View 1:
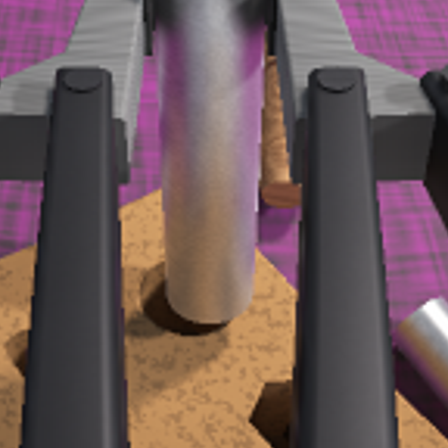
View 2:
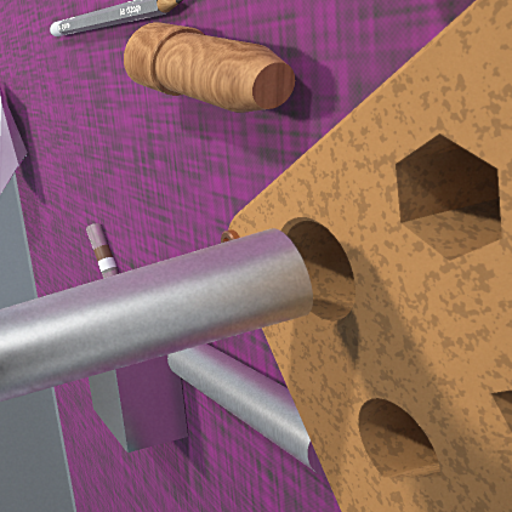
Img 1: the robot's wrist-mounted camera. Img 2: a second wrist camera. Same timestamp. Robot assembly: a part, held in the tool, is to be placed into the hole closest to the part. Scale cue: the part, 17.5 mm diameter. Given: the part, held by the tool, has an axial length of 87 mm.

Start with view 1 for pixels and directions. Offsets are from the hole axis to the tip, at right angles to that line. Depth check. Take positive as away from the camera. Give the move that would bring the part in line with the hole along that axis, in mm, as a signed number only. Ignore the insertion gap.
+3.7

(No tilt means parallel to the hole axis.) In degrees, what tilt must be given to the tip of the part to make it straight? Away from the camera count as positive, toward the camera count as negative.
+7°

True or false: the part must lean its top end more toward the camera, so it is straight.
True

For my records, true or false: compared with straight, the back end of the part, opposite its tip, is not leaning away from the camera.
False

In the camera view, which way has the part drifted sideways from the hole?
To the right

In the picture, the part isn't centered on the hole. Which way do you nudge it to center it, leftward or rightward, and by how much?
Leftward, 4.3 mm

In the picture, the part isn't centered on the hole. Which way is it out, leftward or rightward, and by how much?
Rightward, 4.3 mm

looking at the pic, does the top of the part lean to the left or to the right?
left

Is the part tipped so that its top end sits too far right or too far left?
left
